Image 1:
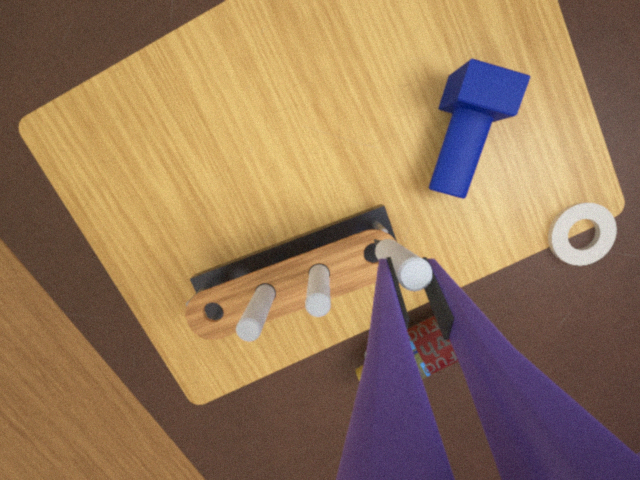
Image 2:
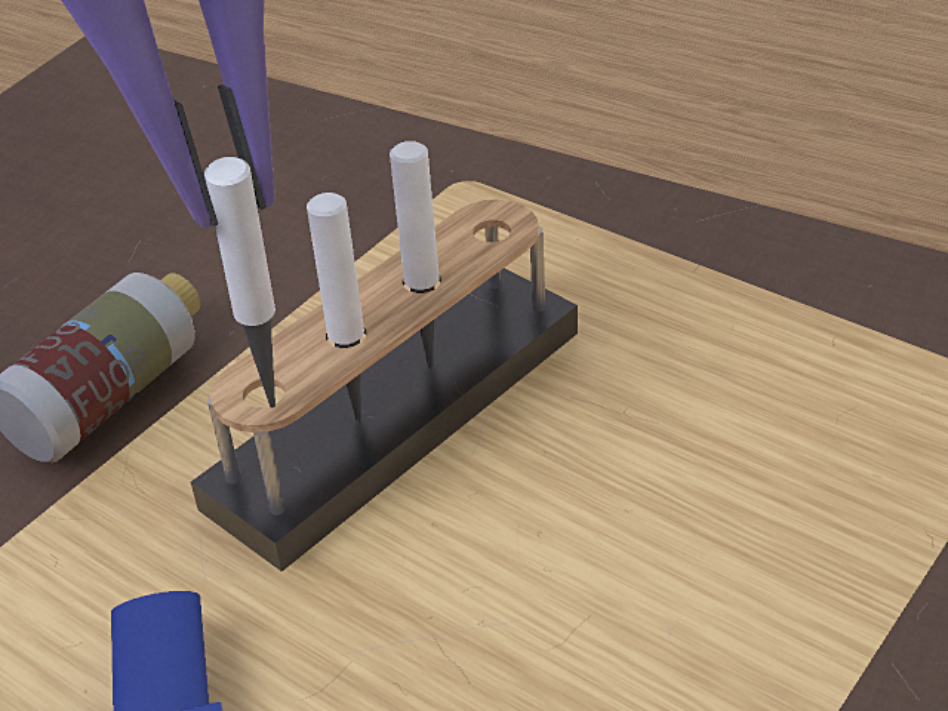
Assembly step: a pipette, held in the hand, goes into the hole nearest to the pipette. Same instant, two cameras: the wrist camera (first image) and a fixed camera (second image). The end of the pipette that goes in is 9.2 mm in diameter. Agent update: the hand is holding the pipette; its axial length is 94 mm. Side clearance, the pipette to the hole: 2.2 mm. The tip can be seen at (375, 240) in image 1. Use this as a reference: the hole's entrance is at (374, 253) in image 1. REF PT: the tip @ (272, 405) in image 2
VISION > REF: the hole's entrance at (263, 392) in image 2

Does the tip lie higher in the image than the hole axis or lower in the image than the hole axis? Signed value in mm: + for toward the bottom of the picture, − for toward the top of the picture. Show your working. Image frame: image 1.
Tip at (375, 240), hole at (374, 253)
Gap along the axis ≈ 1.4 mm
Pushed straight in, it lands at (374, 240)
Its miss has a component of 13.6 px toward the top of the picture
Scale that way ≈ 1.58 px/mm
Offset = 13.6 / 1.58 = 8.6 mm
Answer: -8.6

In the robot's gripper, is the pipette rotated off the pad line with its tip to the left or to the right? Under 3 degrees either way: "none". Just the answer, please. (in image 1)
none

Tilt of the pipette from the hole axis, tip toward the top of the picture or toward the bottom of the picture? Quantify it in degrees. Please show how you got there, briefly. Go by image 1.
Tip at (375, 240)
50 mm back along its center line: (391, 254)
If it were straight, that would be at (390, 260)
The difference has a component of 6.7 px toward the top of the picture
At about 2.04 px/mm, that's 6.7 / 2.04 = 3.3 mm
Its back end leans asin(3.3 / 50) = 4° that way, so its tip points toward the bottom of the picture
Answer: Down, 4 degrees

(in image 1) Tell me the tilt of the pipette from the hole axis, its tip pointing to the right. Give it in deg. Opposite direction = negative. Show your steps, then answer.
Tip at (375, 240)
50 mm back along its center line: (391, 254)
If it were straight, that would be at (390, 260)
The difference has a component of 0.9 px to the right
At about 2.1 px/mm, that's 0.9 / 2.1 = 0.4 mm
Its back end leans asin(0.4 / 50) = 0° that way
Answer: 0
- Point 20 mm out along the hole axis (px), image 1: (379, 261)
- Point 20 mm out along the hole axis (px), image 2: (254, 345)
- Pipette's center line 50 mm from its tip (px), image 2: (249, 288)
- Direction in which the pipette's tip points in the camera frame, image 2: [0.03, 0.71, 0.70]
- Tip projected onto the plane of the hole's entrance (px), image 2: (273, 408)

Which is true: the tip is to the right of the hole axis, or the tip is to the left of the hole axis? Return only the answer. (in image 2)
Right

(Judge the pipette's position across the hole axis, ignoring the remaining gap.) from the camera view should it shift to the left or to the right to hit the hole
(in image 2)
to the left
